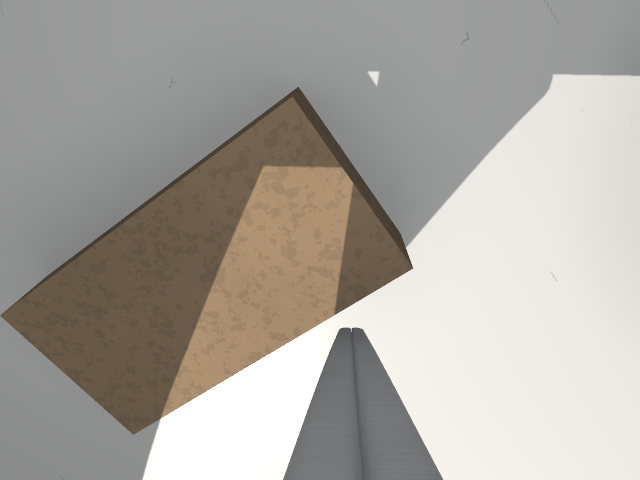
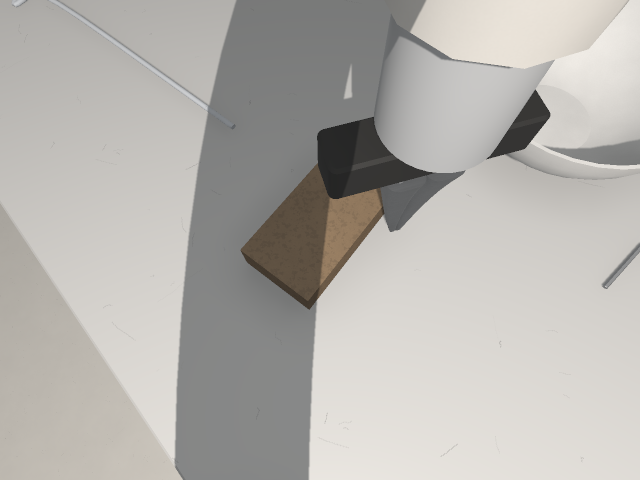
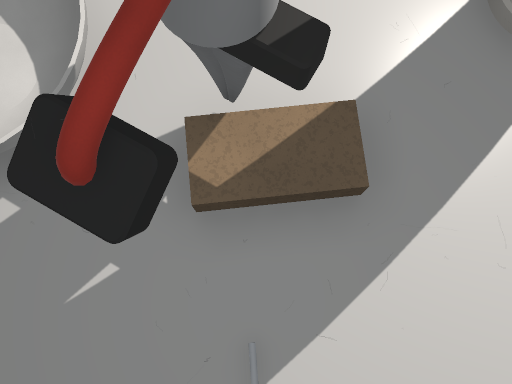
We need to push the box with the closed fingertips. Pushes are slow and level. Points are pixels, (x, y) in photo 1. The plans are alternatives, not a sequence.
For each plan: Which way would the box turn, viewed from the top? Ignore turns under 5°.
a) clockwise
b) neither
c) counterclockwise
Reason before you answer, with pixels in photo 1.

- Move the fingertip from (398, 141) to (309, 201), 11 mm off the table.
Center of mass: (210, 272)
The line of the push goes through the center of mass.
That leaves almost no lever to turn it.
Answer: b

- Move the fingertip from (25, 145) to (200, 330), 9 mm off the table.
Center of mass: (210, 272)
Looking along the push, its line passes 22 mm right of the center of mass.
Pushing on the right turns it counterclockwise.
Answer: c

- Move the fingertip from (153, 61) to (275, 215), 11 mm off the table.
Center of mass: (210, 272)
Looking along the push, its line passes 31 mm left of the center of mass.
Pushing on the left turns it clockwise.
Answer: a
